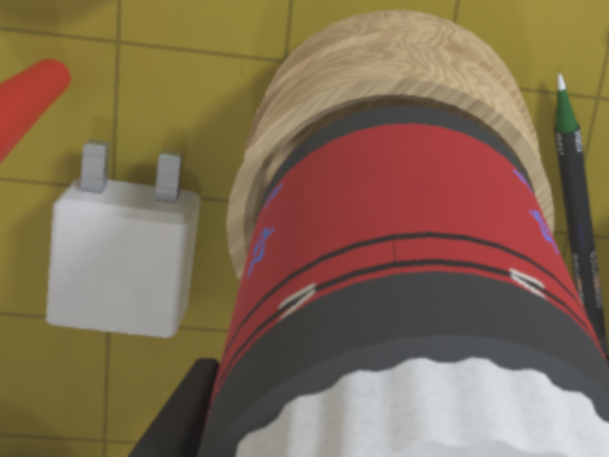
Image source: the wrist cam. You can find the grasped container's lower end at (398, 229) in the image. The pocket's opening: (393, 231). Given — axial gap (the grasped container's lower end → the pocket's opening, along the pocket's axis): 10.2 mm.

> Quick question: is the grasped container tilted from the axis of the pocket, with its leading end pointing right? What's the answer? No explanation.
No
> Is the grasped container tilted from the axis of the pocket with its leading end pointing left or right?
Left
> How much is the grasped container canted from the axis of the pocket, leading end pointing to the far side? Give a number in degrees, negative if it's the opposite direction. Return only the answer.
-1
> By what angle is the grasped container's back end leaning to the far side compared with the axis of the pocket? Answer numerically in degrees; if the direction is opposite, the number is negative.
1
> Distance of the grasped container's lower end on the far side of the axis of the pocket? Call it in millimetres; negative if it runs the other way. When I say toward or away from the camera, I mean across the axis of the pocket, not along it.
-7
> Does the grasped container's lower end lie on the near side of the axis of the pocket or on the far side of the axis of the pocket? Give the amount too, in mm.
7 mm to the near side
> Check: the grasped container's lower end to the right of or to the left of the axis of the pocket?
Right
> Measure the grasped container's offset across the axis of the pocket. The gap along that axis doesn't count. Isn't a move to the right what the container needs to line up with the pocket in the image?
No
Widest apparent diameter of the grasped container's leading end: 261 px
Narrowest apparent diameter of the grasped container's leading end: 225 px
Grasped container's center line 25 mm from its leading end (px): (405, 300)
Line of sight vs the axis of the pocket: 33°
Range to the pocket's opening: 19.1 cm
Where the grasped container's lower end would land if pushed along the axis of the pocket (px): (398, 206)
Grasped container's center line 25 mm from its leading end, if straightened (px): (398, 299)
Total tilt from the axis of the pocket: 3°
